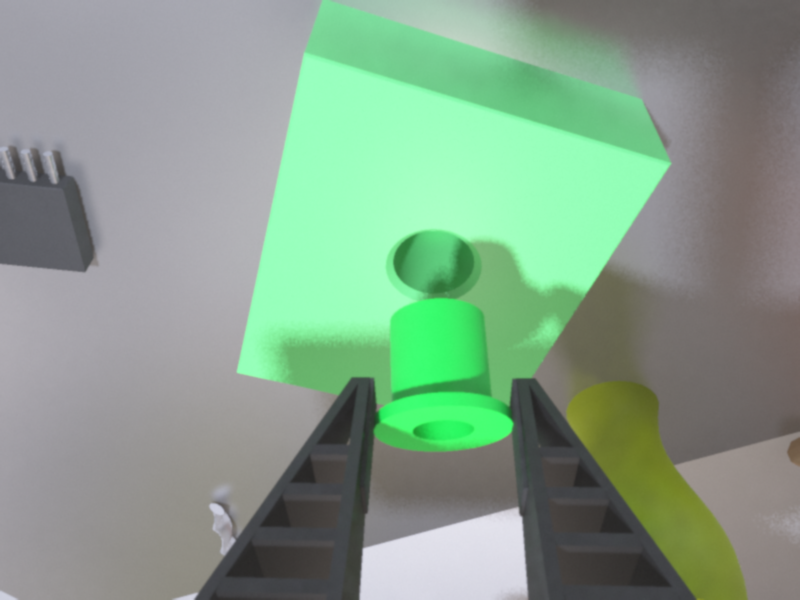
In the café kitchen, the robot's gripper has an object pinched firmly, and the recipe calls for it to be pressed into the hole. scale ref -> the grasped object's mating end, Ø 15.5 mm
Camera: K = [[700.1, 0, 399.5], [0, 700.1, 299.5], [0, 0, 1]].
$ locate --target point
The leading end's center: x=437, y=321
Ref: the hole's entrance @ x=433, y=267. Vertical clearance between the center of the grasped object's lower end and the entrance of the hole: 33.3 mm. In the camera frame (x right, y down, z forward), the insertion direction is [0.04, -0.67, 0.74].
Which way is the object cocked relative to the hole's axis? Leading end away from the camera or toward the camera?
toward
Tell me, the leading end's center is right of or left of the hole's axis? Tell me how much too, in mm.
right, 0.7 mm
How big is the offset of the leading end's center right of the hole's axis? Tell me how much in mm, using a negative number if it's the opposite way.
+0.7
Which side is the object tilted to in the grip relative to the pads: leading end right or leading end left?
left
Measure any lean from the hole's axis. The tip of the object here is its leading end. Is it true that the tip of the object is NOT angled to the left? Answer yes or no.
no
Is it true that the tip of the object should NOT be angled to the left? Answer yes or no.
yes
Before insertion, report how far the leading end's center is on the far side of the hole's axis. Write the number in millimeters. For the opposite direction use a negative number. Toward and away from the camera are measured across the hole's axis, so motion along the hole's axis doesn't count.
-16.1
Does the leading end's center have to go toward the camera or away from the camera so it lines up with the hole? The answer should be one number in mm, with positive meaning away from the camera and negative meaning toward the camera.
+16.1
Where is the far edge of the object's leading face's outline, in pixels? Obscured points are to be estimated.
x=436, y=342
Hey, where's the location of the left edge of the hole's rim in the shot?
x=392, y=267
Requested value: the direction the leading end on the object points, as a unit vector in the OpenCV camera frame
[-0.02, -0.87, 0.49]
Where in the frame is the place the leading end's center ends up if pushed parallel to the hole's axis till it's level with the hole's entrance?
x=437, y=205
